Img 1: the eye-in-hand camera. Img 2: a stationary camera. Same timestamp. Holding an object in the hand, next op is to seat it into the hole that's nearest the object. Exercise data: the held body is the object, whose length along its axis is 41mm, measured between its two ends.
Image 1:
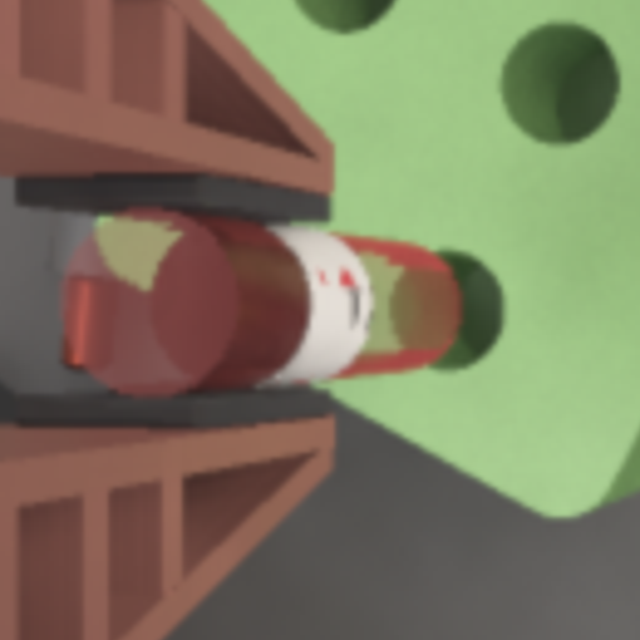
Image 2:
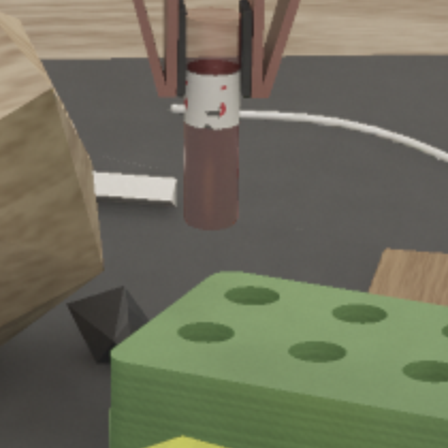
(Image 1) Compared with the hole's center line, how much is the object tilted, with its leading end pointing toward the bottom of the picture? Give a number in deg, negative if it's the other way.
0
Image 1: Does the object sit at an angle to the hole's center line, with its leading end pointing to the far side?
Yes
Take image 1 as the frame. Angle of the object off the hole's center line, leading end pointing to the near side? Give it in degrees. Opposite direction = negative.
-2
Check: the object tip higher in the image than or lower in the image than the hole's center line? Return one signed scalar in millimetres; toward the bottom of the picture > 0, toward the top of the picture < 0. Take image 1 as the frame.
-0.1
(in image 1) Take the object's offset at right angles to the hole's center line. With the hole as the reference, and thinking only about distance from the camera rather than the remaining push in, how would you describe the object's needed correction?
Further from the camera
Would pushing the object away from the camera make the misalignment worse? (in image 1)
No
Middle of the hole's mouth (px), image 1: [446, 310]
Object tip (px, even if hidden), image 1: [401, 307]
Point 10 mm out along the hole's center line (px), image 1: [406, 309]
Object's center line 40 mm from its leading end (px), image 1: [154, 303]
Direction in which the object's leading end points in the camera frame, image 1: [0.14, -0.02, 0.99]
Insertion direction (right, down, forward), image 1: [0.18, -0.01, 0.98]
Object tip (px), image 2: [210, 221]
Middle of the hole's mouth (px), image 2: [206, 332]
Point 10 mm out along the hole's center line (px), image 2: [207, 284]
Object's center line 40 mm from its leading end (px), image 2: [213, 17]
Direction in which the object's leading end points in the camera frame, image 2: [-0.06, 0.91, 0.41]
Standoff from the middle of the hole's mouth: 24.6 mm
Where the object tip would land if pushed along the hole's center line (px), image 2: [208, 342]
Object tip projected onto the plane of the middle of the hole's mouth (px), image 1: [500, 310]
